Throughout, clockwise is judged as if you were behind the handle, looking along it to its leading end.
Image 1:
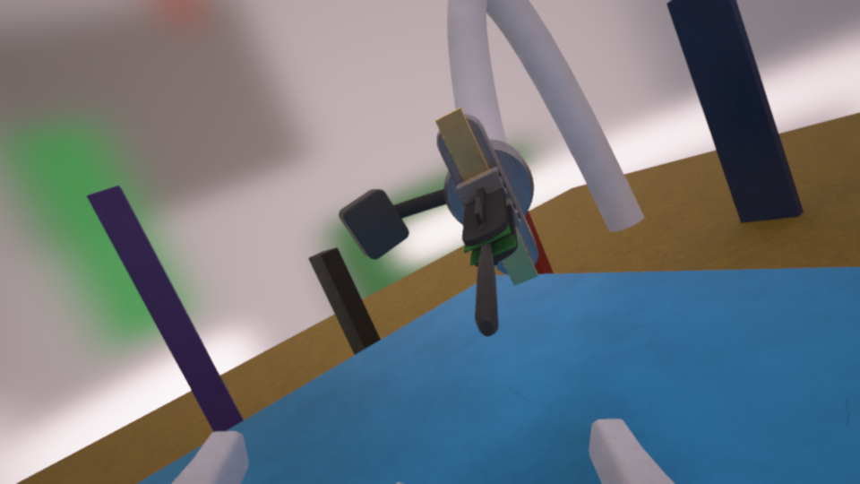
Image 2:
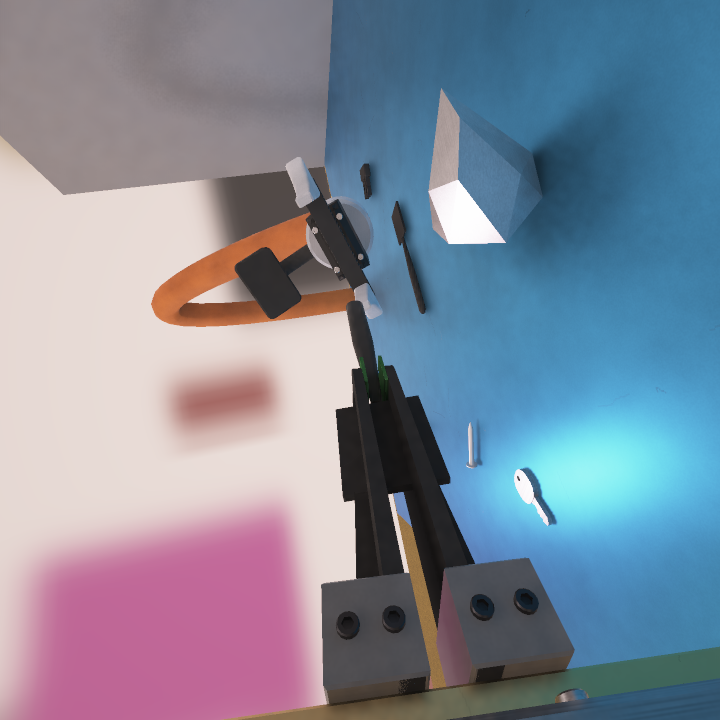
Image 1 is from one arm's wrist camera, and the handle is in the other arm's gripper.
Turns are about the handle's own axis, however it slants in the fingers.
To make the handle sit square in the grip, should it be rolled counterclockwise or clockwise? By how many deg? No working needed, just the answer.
5° clockwise
